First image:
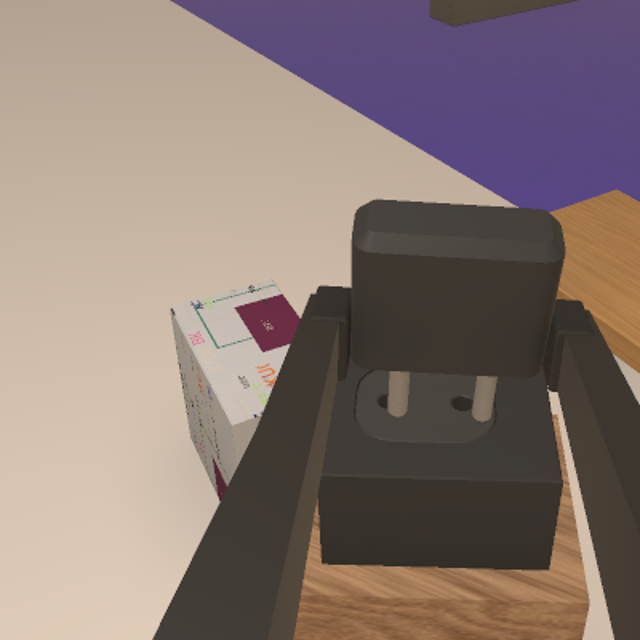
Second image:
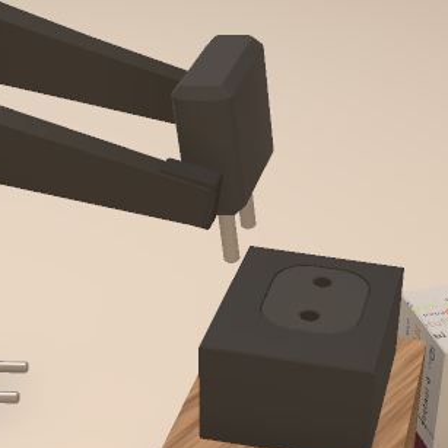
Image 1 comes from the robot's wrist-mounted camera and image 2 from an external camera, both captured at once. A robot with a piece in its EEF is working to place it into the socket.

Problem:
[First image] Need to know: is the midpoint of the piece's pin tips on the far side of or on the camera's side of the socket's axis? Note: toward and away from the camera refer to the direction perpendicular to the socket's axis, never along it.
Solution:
Camera's side
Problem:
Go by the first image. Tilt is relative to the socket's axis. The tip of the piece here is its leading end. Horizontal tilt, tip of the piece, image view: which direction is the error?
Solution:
Left
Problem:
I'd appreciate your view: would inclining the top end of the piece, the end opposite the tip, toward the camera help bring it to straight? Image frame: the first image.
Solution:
No
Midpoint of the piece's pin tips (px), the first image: [439, 413]
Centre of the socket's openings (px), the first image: [425, 401]
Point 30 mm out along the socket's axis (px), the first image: [428, 307]
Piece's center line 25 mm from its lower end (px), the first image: [447, 333]
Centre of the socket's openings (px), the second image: [316, 297]
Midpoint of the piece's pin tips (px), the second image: [240, 242]
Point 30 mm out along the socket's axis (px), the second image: [321, 205]
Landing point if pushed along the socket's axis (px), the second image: [239, 292]
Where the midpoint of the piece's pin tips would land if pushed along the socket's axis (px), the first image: [436, 465]
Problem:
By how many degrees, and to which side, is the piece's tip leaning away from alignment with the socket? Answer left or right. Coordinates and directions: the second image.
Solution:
7 degrees, right
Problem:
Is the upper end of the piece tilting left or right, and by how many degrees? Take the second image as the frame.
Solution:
Left, 7 degrees
